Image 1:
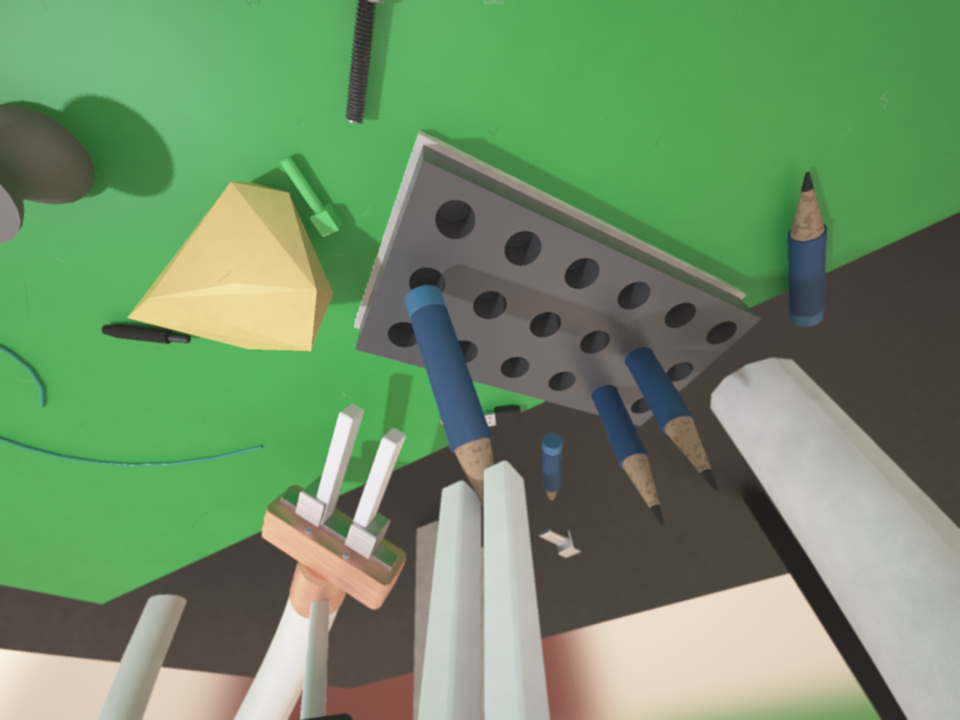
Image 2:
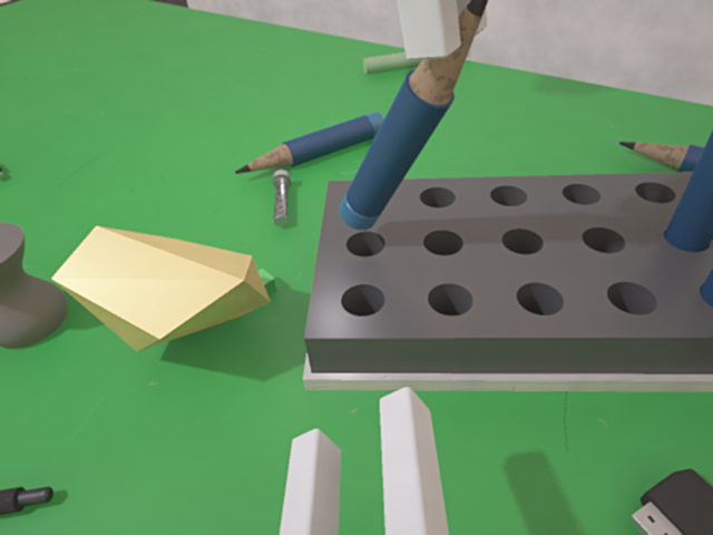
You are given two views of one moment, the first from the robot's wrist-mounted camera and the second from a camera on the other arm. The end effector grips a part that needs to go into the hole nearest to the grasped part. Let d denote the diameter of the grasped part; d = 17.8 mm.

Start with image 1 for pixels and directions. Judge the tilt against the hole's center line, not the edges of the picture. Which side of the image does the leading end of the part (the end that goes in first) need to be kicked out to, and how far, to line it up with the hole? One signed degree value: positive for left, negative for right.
-15.9°

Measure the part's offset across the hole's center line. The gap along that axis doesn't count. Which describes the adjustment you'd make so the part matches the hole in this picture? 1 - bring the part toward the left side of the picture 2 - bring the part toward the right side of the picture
2

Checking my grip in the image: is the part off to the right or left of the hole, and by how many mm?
Left, 2.3 mm

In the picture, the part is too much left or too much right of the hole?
Too much left

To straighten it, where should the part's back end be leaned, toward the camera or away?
It should be leaned toward the camera.

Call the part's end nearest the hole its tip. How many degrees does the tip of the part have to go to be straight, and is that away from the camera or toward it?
22.8°, away from the camera

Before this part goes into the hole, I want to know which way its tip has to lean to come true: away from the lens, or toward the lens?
Away from the lens

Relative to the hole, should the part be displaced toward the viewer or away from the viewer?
Away from the viewer

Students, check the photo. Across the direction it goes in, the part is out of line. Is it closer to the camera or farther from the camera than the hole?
Closer
